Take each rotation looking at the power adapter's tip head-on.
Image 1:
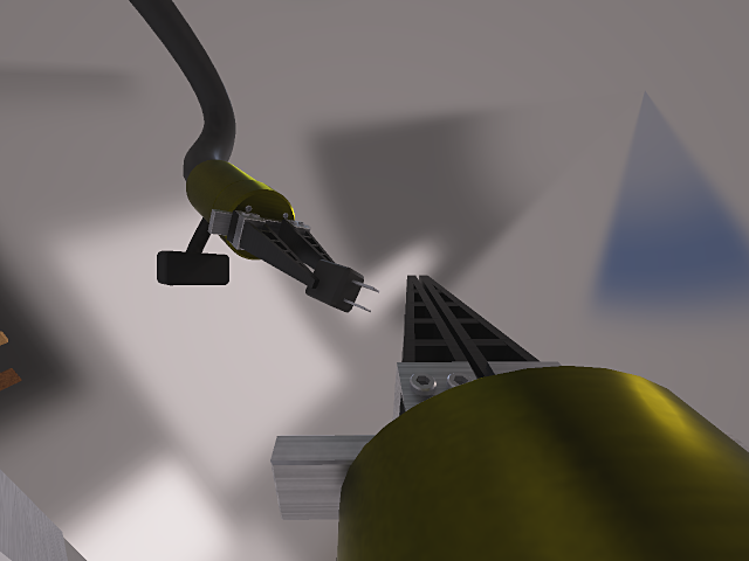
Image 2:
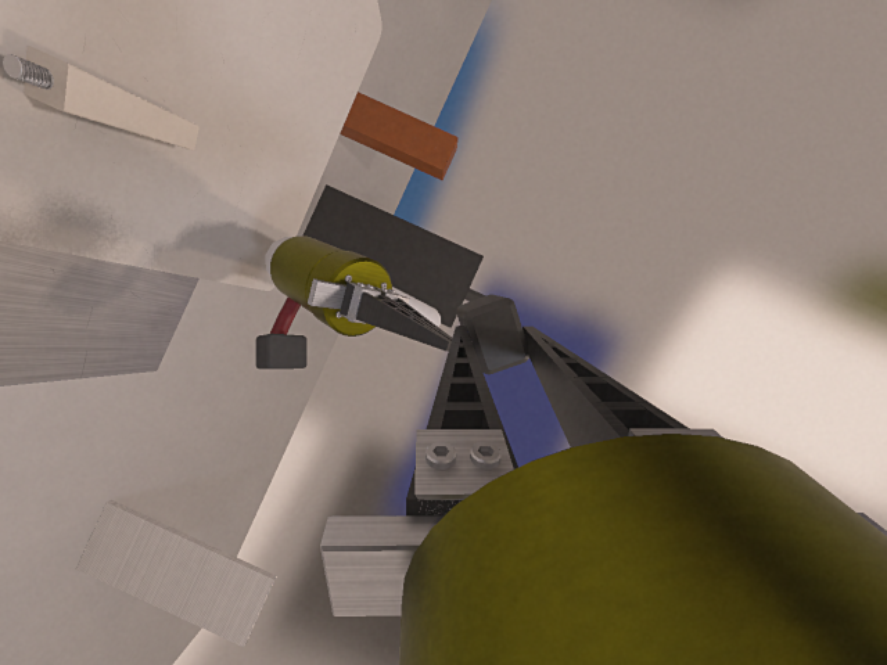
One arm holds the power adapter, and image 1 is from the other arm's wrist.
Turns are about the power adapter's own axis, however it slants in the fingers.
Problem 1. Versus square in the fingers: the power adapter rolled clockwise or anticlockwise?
Clockwise
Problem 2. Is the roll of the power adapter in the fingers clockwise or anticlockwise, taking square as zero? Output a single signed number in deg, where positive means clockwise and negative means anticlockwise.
20
